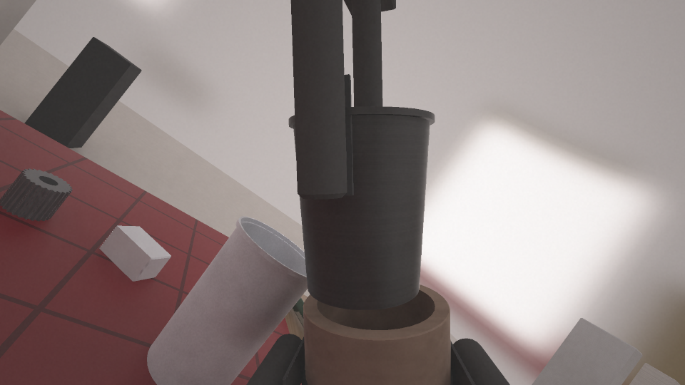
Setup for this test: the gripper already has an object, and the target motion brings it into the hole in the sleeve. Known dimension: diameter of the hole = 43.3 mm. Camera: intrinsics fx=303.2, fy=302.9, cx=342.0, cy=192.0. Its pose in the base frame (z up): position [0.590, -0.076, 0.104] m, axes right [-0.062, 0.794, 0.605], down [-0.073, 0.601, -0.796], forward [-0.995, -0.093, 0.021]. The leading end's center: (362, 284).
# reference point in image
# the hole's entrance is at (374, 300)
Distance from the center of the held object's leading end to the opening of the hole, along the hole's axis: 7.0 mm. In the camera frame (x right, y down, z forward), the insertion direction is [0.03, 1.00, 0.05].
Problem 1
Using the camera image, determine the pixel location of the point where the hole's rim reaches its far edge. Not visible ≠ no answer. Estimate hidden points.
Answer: (373, 281)

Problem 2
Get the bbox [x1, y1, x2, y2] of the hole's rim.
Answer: [316, 281, 434, 330]

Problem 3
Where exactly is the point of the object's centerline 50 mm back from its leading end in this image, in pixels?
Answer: (360, 147)

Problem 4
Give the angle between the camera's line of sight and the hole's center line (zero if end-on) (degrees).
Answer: 67 degrees

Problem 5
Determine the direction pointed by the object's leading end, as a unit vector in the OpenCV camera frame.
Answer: [0.02, 1.00, 0.09]

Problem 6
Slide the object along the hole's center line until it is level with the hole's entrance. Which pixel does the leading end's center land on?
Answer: (363, 302)

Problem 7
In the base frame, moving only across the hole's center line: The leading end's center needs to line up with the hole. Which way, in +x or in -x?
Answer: -x

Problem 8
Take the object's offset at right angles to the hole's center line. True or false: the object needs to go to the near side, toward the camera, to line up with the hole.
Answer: False

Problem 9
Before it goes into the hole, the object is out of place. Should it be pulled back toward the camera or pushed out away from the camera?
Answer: Pushed out

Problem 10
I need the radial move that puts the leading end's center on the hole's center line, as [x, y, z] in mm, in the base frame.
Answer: [-1.6, 3.3, 2.9]

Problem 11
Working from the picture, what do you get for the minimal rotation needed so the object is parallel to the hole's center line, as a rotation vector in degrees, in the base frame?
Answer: [1, -2, -1]

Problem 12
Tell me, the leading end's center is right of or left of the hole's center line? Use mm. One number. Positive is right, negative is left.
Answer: -4

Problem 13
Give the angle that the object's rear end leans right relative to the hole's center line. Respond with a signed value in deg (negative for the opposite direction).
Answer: +1

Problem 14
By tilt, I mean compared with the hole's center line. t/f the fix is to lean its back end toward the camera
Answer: false

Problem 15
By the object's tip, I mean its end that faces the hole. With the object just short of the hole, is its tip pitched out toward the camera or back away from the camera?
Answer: Back away from the camera
